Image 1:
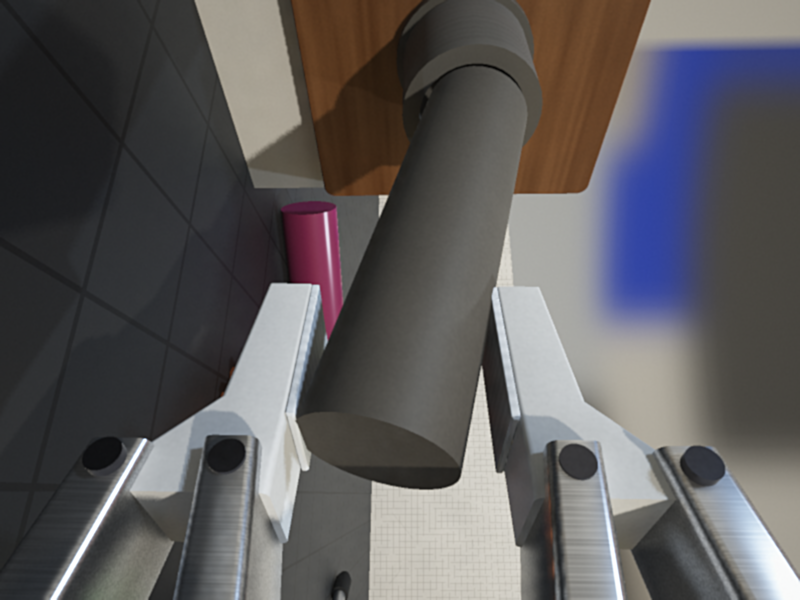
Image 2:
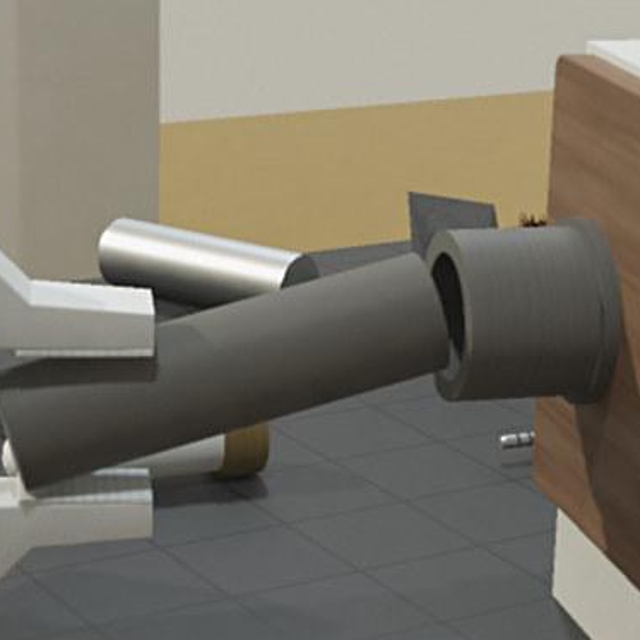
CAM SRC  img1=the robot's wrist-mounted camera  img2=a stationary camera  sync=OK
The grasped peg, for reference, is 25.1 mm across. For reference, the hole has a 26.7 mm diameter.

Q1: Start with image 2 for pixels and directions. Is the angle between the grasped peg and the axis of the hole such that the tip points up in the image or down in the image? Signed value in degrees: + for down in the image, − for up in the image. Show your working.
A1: Tip at (429, 311)
50 mm back along its center line: (197, 377)
If it were straight, that would be at (190, 321)
The difference has a component of 56.8 px down in the image
At about 4.96 px/mm, that's 56.8 / 4.96 = 11.5 mm
Its rear end leans asin(11.5 / 50) = 13° that way, so its tip points up in the image
So: -13

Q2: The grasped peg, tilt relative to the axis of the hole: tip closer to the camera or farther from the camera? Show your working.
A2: If it were straight, the grasped peg would be seen about 73° from end-on
It's seen about 77° from end-on
Its rear end leans 77 - 73 = 4° farther from the camera, so its tip points closer to the camera
So: closer

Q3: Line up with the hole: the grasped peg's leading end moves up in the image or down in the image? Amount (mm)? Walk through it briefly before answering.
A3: Tip at (429, 311), hole at (445, 316)
Gap along the axis ≈ 3.1 mm
Pushed straight in, it lands at (443, 310)
Its miss has a component of 5.9 px up in the image
Scale that way ≈ 4.84 px/mm
Offset = 5.9 / 4.84 = 1.2 mm
So: down, 1.2 mm

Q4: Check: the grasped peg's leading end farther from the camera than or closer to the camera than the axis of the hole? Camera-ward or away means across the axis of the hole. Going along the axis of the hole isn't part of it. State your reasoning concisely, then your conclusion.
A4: Image 2: tip at (429, 311), hole at (445, 316)
Image 1: tip at (476, 115), hole at (471, 114)
Let g be the gap along the axis, d the offset away from image 2's camera, and s the offset downward in image 2
s ≈ -1.2 mm
In image 2 it looks 3.4 mm out along the axis: 0.96 g + 0.29 d = 3.4
In image 1 it looks 0.4 mm out along the axis: 0.53 g - 0.85 d + 0.07 s = 0.4
Solving: g = 3.1 mm, d = 1.4 mm
So: farther
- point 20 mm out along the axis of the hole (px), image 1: (477, 162)
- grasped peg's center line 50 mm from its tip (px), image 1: (433, 258)
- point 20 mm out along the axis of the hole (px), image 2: (352, 320)
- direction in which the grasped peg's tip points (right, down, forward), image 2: [0.94, -0.28, 0.21]
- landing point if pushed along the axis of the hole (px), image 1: (475, 108)

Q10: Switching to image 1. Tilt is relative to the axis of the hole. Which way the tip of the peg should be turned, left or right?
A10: It should be turned to the left.

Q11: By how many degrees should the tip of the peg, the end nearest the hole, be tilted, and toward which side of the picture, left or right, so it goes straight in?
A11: 14° to the left
